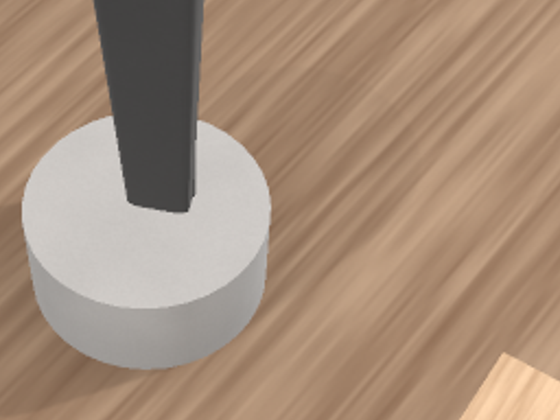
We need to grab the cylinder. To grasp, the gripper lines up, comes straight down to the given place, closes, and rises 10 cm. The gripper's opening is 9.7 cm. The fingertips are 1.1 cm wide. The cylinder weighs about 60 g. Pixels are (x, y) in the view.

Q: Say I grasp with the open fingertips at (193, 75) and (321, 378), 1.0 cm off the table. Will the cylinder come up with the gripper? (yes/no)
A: no
